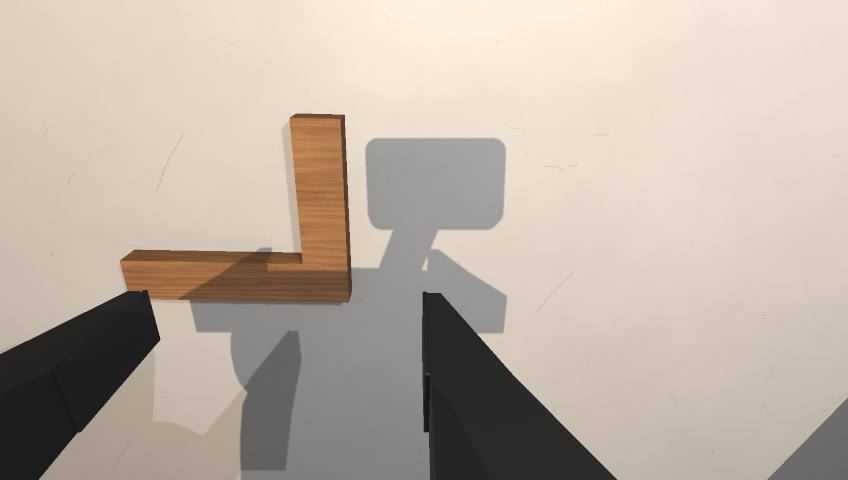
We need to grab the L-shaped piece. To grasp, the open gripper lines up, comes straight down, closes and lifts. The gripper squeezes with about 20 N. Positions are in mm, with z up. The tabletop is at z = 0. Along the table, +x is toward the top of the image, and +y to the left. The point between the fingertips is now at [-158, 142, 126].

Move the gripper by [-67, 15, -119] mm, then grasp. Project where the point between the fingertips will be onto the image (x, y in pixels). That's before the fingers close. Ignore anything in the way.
[331, 297]

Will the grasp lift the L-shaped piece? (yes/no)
no

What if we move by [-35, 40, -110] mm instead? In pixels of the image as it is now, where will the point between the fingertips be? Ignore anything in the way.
[275, 256]

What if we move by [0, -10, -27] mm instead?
[342, 267]
